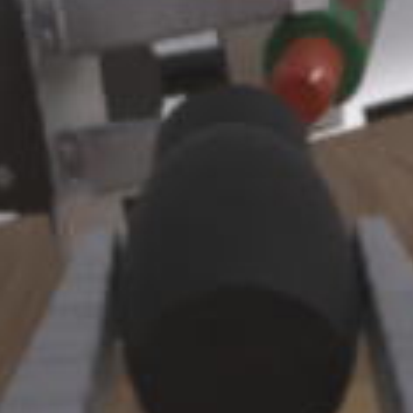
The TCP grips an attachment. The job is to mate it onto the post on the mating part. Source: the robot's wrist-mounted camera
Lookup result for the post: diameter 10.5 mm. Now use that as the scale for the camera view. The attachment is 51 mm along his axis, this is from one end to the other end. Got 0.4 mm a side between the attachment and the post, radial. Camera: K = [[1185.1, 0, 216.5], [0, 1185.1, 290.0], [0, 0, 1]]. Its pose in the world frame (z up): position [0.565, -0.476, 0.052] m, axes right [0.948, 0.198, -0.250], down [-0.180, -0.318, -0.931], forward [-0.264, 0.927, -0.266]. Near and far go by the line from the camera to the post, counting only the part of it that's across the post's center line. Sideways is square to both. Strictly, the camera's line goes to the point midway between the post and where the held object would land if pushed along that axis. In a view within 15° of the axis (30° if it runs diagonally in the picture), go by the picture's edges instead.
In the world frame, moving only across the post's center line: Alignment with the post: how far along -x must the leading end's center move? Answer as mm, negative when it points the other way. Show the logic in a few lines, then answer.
Move right ≈ 4.3 mm, along [0.75, 0.05, -0.66]
Move to the far side ≈ -2.8 mm, along [-0.66, 0.06, -0.75]
x: 4.3 × 0.75 + -2.8 × -0.66 = 5.1 mm
=> -5.1

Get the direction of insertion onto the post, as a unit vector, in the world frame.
[0.00, 1.00, 0.08]

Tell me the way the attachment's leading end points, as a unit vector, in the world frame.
[-0.14, 0.96, 0.24]

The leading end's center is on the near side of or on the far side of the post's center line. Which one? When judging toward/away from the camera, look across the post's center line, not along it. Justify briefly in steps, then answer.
Leading end at (232, 158), post at (297, 97)
Gap along the axis ≈ 31.2 mm
Pushed straight on, it lands at (265, 100)
Its miss has a component of 17.2 px to the far side
Scale that way ≈ 6.26 px/mm
Offset = 17.2 / 6.26 = 2.7 mm
=> Far side

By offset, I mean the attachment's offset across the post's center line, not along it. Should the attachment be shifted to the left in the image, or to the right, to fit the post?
It should be shifted to the right.

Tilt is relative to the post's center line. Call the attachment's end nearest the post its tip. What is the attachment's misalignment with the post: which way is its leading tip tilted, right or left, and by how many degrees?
Left, 12 degrees

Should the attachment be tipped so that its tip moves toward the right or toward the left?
Its tip should move toward the right.
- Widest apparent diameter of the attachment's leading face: 159 px
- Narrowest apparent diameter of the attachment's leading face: 146 px
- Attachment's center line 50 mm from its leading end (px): (240, 371)
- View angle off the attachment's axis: 24°
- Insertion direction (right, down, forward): [0.18, -0.39, 0.90]
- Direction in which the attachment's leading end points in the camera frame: [-0.01, -0.51, 0.86]
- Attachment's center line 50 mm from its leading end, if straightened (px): (144, 312)
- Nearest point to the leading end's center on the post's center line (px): (270, 155)
